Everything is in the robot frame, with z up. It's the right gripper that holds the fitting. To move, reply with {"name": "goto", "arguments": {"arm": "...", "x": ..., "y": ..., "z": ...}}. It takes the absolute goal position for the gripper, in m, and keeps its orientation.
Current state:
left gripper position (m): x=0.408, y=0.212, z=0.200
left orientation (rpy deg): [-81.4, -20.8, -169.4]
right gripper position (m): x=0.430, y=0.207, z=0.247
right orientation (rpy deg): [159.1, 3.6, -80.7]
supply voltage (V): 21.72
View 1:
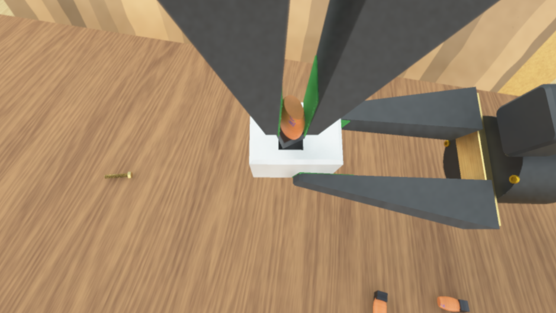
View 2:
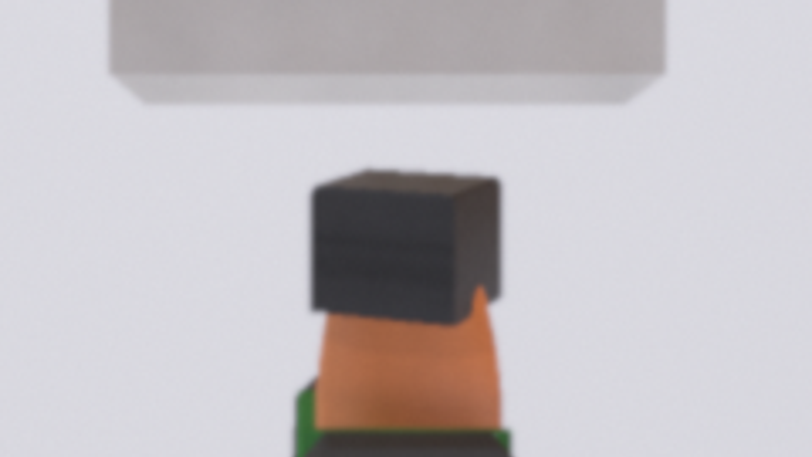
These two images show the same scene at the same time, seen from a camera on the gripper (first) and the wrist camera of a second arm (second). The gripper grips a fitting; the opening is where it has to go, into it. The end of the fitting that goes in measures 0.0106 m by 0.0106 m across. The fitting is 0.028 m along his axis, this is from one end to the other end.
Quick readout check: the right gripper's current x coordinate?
0.430

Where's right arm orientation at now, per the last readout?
[159.1, 3.6, -80.7]
